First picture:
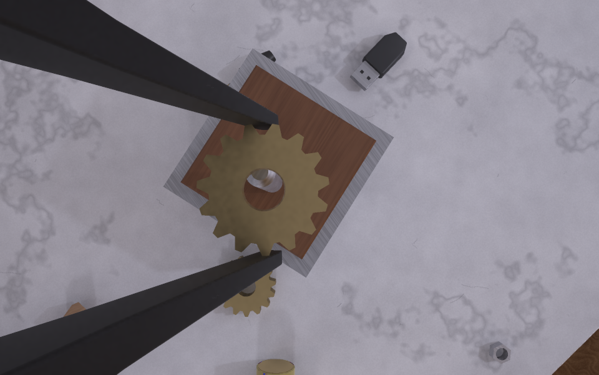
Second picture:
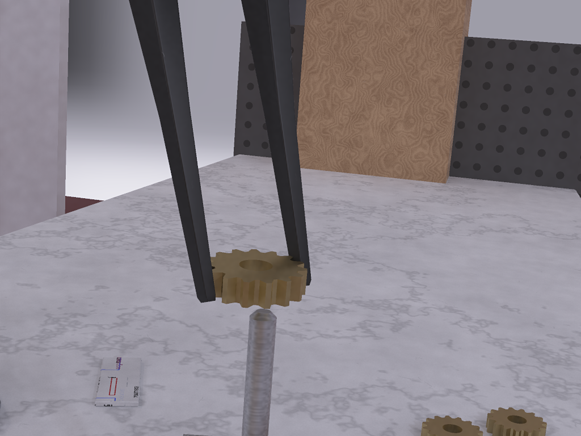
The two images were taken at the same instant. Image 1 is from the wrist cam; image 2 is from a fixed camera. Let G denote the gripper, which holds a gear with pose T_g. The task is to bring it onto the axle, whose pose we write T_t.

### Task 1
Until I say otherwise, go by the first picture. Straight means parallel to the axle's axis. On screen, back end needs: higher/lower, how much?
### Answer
Higher, 2°
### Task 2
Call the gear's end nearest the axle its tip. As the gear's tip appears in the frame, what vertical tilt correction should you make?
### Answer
Tip tilted down
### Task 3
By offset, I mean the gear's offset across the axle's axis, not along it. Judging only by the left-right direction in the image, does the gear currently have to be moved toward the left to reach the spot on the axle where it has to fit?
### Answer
Yes
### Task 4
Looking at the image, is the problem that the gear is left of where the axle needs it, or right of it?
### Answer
It's right of it.
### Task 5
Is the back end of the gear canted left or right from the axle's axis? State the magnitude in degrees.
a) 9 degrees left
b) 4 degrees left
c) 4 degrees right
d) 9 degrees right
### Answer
c
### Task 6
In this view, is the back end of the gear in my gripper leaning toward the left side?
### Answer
No
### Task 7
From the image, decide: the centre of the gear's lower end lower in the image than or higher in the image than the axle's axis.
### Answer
Lower
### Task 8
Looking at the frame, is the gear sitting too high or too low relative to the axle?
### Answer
Too low
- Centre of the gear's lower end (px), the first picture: (264, 189)
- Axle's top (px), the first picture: (259, 171)
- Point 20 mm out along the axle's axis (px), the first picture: (252, 165)
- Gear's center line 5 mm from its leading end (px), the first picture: (263, 189)
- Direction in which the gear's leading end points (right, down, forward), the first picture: [-0.07, 0.01, 1.00]
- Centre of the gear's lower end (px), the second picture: (254, 289)
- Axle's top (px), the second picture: (263, 311)
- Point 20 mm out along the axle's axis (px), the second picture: (267, 251)
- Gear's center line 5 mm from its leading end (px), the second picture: (255, 274)
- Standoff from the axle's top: 9 mm
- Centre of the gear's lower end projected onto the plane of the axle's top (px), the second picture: (252, 314)
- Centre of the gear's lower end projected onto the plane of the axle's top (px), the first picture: (266, 190)
